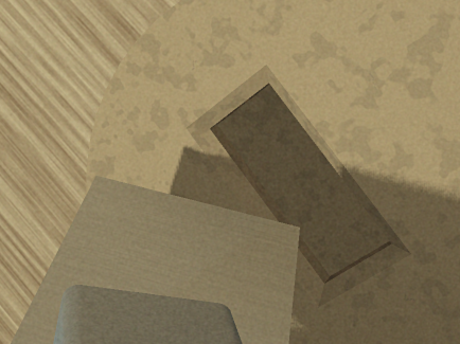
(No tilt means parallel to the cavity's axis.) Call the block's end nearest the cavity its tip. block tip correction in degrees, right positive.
14
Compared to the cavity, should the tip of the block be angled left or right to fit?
Right.
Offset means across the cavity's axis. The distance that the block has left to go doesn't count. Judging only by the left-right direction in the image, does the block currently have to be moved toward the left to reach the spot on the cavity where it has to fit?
No
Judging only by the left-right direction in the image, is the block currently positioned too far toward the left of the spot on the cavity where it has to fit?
Yes
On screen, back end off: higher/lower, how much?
Lower, 15°
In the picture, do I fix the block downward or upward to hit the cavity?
Fix it upward in the picture.
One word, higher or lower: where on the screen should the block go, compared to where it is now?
higher
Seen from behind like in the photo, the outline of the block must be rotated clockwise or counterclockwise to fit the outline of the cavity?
clockwise
